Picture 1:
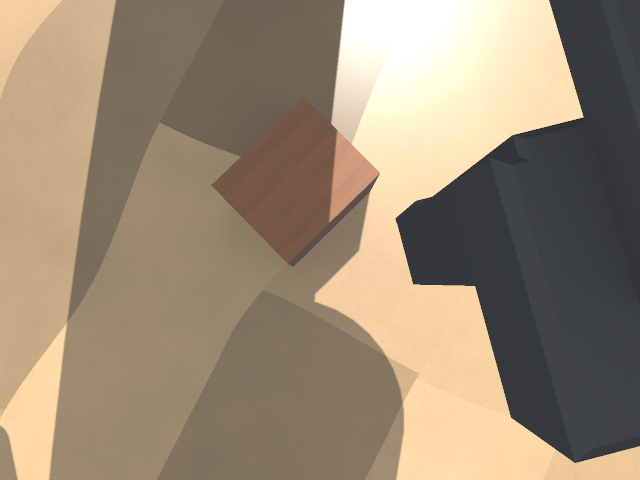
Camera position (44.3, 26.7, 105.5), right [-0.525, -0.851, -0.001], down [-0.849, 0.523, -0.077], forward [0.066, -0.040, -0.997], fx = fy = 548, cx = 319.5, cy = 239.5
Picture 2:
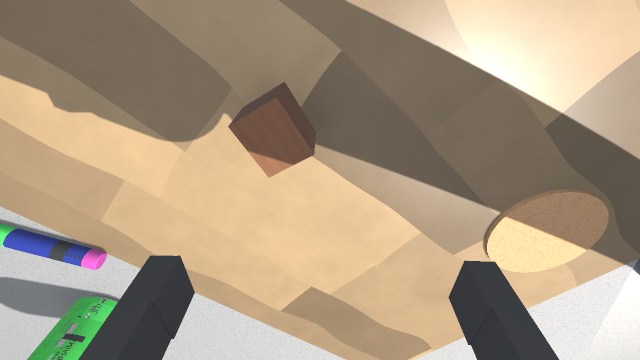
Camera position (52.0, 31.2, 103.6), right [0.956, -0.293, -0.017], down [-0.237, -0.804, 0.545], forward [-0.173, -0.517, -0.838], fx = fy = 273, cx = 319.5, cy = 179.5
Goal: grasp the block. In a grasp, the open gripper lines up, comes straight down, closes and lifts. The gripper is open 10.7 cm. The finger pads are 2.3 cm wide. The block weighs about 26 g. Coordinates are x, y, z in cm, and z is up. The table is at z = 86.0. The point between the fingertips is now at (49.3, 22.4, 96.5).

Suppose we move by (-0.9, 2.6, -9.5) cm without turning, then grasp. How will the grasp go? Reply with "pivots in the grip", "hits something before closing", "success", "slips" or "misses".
success
